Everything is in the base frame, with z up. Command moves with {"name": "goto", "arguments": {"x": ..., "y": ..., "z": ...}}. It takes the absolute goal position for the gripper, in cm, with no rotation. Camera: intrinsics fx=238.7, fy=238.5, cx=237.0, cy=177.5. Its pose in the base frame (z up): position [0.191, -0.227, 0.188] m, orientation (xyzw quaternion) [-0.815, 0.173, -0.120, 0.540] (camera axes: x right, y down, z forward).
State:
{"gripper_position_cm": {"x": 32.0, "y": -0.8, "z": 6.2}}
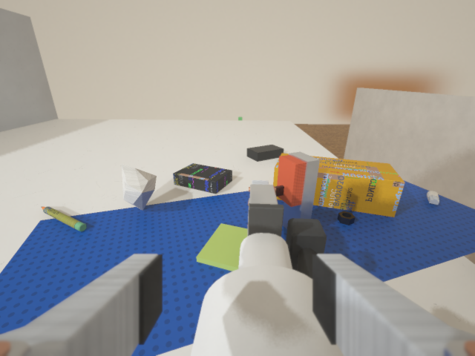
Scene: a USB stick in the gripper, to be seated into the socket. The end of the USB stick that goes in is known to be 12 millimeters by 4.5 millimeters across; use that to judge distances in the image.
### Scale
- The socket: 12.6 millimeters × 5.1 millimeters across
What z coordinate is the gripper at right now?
6.2 cm

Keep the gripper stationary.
{"name": "goto", "arguments": {"x": 32.0, "y": -0.8, "z": 6.2}}
